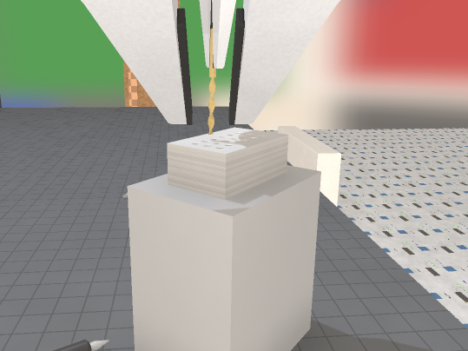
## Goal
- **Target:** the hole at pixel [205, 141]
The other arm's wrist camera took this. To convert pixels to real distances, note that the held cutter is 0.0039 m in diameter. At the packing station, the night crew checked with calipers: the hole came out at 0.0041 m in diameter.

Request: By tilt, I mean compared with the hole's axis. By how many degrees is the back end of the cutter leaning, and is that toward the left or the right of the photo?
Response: 2°, toward the right.
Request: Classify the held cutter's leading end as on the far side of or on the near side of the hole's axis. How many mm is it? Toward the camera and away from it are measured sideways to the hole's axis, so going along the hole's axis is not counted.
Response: Can't tell exactly from this view: probably between 7.0 mm to the near side and 5.0 mm to the far side. A closer look or another angle would help.
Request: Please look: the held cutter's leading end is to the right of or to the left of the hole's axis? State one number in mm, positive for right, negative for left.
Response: 3.2
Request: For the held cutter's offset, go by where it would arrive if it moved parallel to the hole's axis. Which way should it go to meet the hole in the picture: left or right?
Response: Left
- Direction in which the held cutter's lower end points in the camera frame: [-0.03, 0.97, 0.22]
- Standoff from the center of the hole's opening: 3.6 mm
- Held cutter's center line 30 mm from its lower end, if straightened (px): (210, 81)
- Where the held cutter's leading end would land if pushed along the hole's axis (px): (210, 140)
